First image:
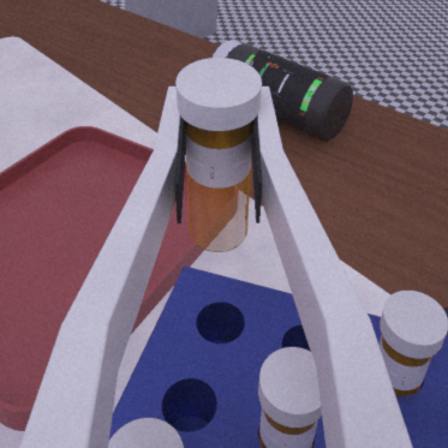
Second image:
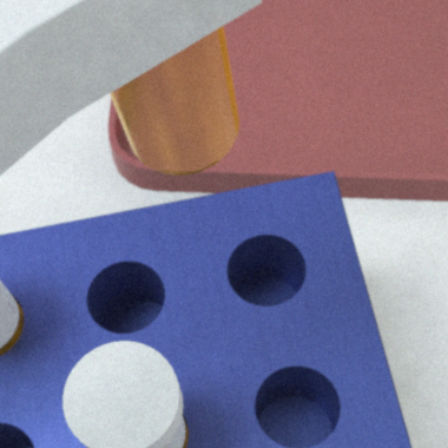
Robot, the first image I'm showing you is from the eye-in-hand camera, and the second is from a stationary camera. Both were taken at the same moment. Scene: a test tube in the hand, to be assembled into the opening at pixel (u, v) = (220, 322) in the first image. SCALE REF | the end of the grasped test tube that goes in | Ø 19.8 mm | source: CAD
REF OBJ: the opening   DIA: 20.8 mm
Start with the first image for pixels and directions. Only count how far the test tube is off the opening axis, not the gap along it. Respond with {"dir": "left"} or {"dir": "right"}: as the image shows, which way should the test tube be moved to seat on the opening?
{"dir": "right"}

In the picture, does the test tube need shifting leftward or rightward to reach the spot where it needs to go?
It needs shifting rightward.

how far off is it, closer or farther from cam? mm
closer, 15.1 mm

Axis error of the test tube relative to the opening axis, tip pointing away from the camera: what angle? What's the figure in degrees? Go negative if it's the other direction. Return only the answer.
3

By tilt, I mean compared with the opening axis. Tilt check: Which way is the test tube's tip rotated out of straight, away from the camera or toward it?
The tip is rotated 3° away from the camera.

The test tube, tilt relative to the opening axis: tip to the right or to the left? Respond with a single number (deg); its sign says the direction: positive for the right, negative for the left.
1
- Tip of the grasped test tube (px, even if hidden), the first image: (218, 230)
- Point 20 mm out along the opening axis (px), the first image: (221, 291)
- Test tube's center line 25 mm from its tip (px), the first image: (218, 178)
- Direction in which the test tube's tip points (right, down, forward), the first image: [-0.04, 0.79, 0.61]
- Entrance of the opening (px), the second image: (266, 269)
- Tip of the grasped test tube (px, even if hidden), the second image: (184, 129)
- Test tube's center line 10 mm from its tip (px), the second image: (174, 95)
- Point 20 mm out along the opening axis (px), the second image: (265, 234)
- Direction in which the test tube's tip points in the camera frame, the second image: [0.13, 0.37, 0.92]
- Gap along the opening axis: 70.7 mm
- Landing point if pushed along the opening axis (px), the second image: (212, 289)
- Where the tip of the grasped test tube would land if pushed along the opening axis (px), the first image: (214, 354)
